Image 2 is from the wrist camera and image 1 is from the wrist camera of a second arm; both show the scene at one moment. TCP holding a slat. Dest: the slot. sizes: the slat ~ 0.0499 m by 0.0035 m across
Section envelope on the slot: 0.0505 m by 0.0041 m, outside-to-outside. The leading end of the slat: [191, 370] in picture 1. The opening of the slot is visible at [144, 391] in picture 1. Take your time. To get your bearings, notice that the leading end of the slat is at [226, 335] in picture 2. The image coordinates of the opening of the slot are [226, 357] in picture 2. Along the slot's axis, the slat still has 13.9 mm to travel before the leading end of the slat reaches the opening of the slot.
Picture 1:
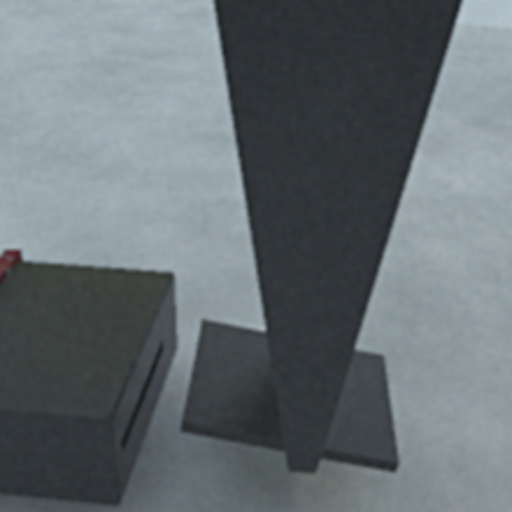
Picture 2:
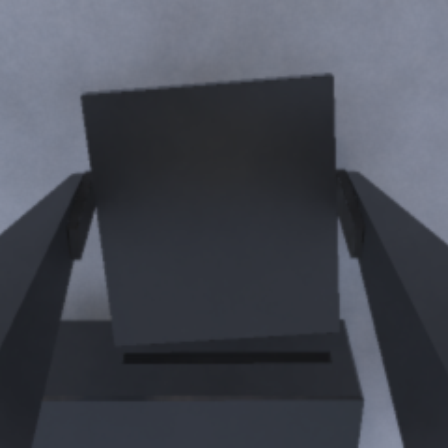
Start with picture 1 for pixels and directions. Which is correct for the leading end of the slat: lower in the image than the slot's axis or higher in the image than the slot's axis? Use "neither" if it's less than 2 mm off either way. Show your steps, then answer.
Leading end at [191, 370], slot at [144, 391]
Gap along the axis ≈ 13.9 mm
Pushed straight in, it lands at [142, 366]
Its miss has a component of 25.2 px toward the top of the picture
Scale that way ≈ 3.56 px/mm
Offset = 25.2 / 3.56 = 7.1 mm
Answer: Higher
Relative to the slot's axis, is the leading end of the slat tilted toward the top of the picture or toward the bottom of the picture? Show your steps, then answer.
Leading end at [191, 370]
50 mm back along its center line: [367, 404]
If it were straight, that would be at [374, 386]
The difference has a component of 18.9 px toward the bottom of the picture
At about 3.64 px/mm, that's 18.9 / 3.64 = 5.2 mm
Its tail end leans asin(5.2 / 50) = 6° that way, so its leading end points toward the top of the picture
Answer: Up
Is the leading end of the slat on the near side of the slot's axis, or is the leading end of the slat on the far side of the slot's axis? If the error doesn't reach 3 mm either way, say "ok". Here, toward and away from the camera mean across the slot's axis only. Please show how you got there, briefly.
Picture 1: leading end at [191, 370], slot at [144, 391]
Picture 2: leading end at [226, 335], slot at [226, 357]
Let g be the gap along the axis, d the offset away from picture 1's camera, and s the offset downward in picture 1
s ≈ -7.1 mm
In picture 1 it looks 12.5 mm out along the axis: 0.98 g + 0.22 d = 12.5
In picture 2 it looks -0.1 mm across the axis (right is positive): -0.82 d + 0.57 s = -0.1
Solving: g = 13.8 mm, d = -4.8 mm
Answer: Near side
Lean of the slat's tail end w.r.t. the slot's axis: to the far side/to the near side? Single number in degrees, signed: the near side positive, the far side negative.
-9
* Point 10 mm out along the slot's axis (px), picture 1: [178, 394]
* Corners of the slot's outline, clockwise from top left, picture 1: [162, 338], [163, 350], [122, 454], [121, 441]
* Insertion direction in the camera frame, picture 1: [-0.99, -0.09, 0.10]
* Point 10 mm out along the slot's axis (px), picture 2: [227, 325]
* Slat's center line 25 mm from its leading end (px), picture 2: [218, 231]
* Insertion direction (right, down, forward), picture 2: [0.01, 0.87, 0.49]
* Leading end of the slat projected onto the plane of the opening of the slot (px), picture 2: [226, 382]
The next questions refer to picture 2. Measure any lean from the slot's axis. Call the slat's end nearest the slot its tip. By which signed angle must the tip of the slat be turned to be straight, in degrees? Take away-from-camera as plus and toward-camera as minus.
+10°
